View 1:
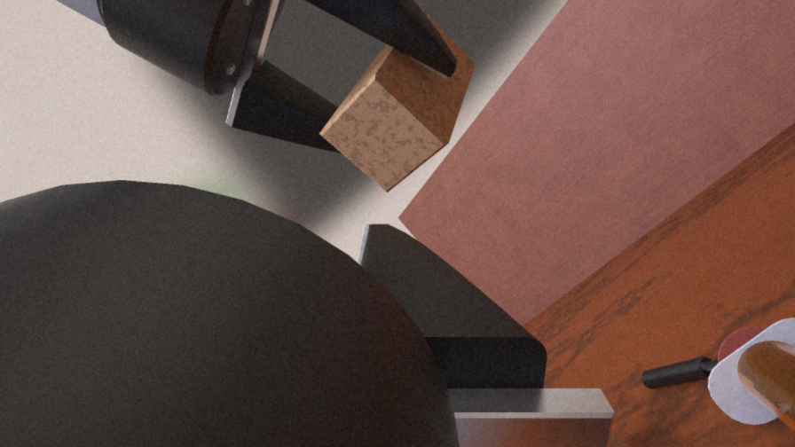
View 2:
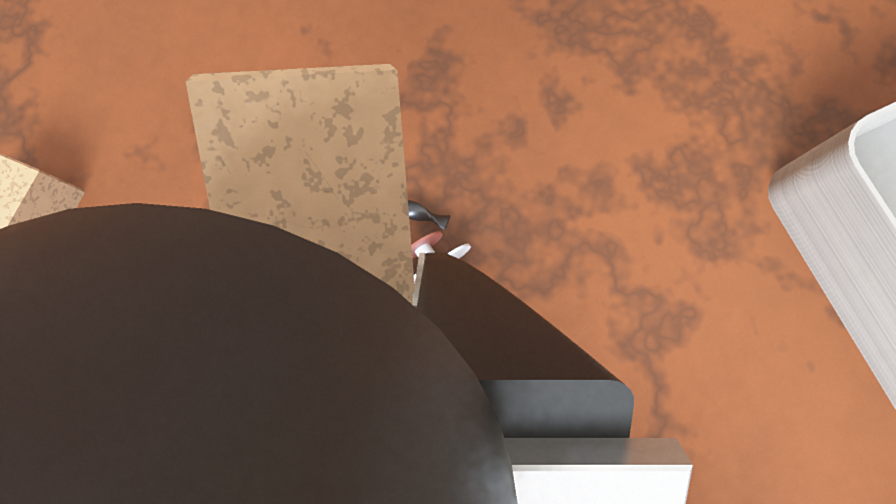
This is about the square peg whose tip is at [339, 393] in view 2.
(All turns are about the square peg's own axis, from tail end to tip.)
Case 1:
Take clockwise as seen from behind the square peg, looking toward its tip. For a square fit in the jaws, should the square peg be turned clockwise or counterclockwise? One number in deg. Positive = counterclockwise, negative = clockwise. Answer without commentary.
-13.7
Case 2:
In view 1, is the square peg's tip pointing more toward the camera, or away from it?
toward
